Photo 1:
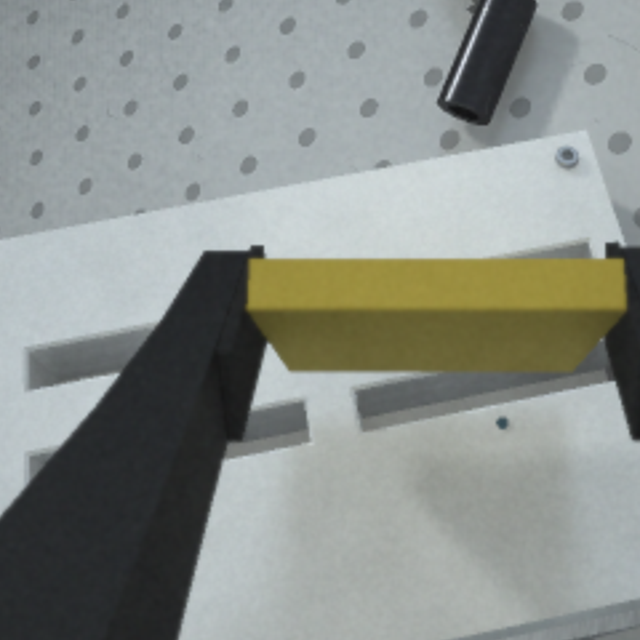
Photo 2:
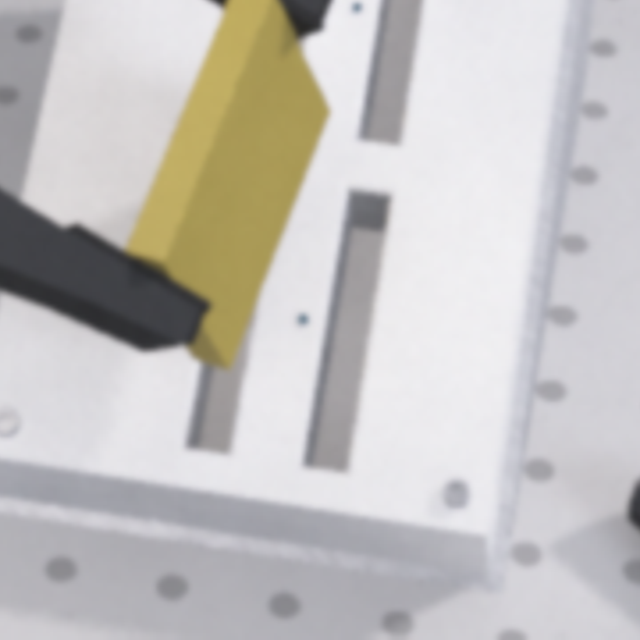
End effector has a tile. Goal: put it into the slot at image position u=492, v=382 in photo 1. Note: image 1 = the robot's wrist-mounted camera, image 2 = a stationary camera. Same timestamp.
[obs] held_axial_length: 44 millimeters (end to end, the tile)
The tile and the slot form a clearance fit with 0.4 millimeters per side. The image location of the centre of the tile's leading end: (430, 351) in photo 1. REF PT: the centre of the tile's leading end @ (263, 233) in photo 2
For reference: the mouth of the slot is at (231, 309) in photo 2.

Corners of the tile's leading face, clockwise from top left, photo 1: (290, 331), (570, 331), (572, 371), (288, 371)
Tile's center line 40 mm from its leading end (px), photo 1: (436, 291)
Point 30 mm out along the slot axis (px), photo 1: (501, 317)
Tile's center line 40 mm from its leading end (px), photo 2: (205, 128)
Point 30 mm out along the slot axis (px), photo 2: (217, 239)
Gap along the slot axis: 9.6 mm
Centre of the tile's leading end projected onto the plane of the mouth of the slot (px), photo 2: (267, 255)
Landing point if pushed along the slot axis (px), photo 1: (431, 370)
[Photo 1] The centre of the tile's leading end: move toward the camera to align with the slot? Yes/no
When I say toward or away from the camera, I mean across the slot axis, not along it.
Yes
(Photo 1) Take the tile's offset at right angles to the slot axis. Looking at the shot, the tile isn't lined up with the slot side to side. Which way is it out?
Left
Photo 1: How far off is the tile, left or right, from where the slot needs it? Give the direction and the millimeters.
10.6 mm left
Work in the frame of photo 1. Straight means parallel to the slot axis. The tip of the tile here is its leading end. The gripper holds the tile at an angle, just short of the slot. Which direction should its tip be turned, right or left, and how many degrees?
Right, 2.3 degrees
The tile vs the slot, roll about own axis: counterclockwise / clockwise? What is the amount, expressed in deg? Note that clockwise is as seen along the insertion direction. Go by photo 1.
Clockwise, 11.4°
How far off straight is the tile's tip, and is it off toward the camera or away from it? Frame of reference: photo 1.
8.9°, away from the camera
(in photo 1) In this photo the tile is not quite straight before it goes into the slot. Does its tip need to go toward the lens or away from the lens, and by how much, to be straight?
Toward the lens, 8.9°
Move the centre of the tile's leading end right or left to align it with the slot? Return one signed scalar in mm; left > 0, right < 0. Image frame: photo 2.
7.4
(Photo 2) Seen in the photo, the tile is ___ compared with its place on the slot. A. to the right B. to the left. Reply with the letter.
A
